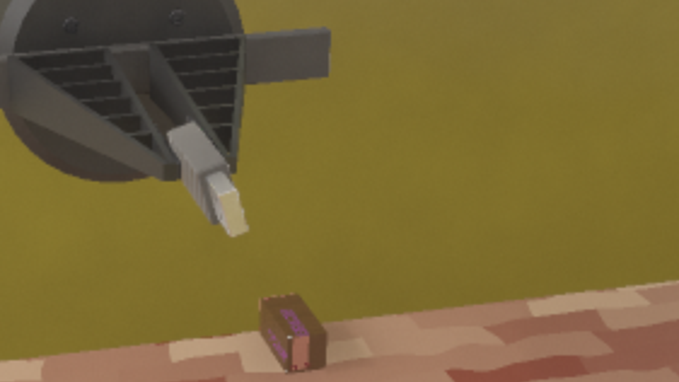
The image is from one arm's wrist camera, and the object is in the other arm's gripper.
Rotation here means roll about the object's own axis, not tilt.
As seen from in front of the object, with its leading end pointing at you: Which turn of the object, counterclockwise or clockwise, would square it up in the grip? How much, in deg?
Clockwise, 16°
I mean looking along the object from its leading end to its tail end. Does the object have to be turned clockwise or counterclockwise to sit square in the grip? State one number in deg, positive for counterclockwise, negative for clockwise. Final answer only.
-16
